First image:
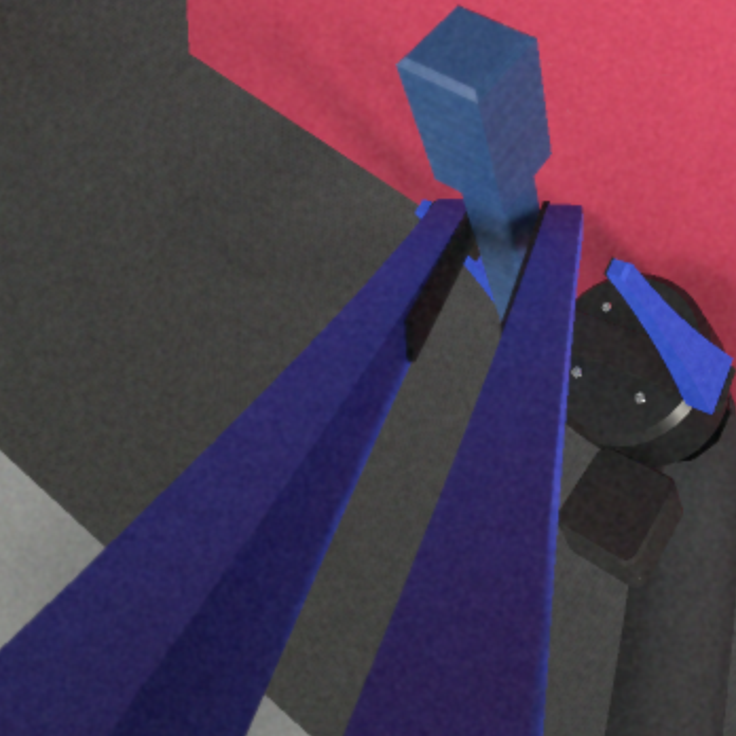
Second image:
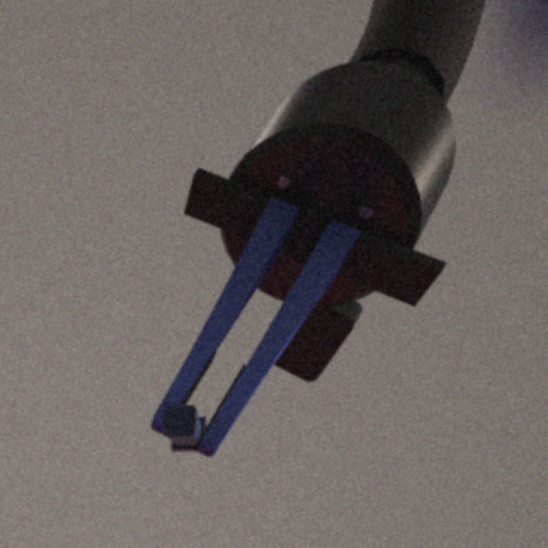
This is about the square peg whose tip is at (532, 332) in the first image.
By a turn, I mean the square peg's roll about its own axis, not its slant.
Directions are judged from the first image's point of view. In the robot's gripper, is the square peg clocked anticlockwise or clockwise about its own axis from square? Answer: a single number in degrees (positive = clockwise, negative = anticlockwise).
27
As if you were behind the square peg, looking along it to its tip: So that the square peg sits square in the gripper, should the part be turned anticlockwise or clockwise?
anticlockwise
